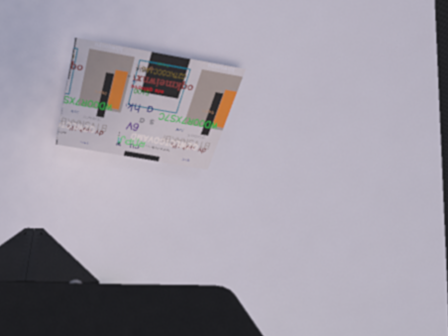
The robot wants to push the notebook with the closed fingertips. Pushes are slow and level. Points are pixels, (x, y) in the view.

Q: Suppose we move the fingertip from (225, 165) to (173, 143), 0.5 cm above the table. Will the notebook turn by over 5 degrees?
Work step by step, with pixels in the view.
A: In the view, it goes mostly left.
The center of mass is at (144, 107).
The push's line passes below the center of mass.
Pushing left, below the center of mass, turns it clockwise.
Answer: Yes.
